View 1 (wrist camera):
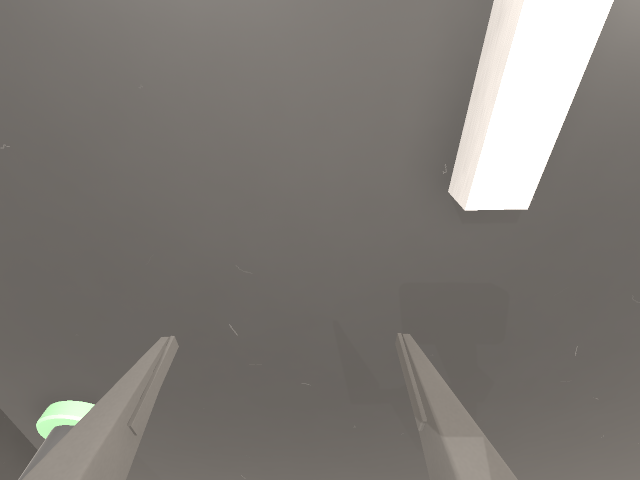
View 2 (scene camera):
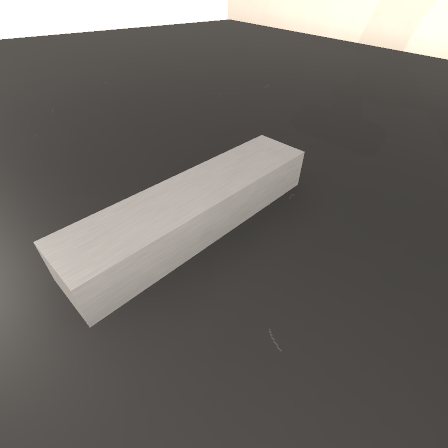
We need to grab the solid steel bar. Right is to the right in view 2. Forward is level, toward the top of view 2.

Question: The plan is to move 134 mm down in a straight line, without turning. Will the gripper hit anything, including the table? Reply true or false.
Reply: false
